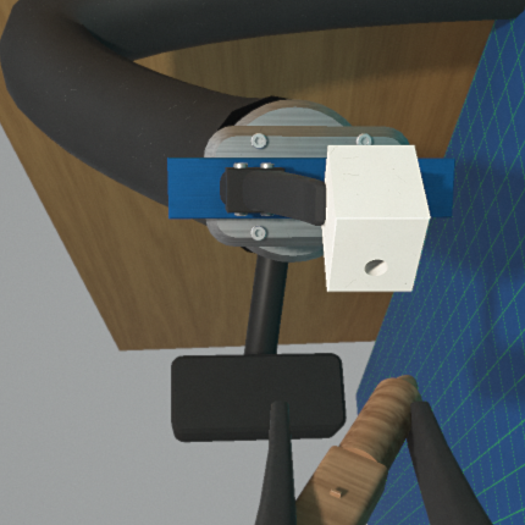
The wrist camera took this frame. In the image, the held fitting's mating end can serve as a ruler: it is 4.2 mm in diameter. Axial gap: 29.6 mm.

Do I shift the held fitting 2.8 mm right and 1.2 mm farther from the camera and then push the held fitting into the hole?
Not yet. That move goes the wrong way. Swing the held fitting's rear end 23° right and 24° farther from the camera, pivoting on its tip. Move the held fitting 2.8 mm left and 1.2 mm farther from the camera. Then slide it straight in.

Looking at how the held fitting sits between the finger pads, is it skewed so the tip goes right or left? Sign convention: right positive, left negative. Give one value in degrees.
28
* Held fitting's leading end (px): [408, 381]
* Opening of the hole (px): [376, 267]
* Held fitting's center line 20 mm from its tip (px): [368, 449]
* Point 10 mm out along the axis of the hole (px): [381, 304]
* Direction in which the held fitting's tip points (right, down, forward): [0.46, -0.48, 0.74]
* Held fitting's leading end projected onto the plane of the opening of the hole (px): [389, 261]
